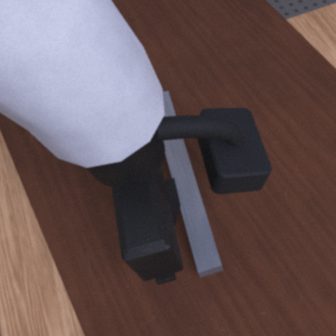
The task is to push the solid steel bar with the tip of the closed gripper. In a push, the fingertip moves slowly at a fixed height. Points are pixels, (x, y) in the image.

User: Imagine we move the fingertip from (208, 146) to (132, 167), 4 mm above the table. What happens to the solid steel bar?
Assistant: It slides, and turns counterclockwise by about 35° (seen from above).
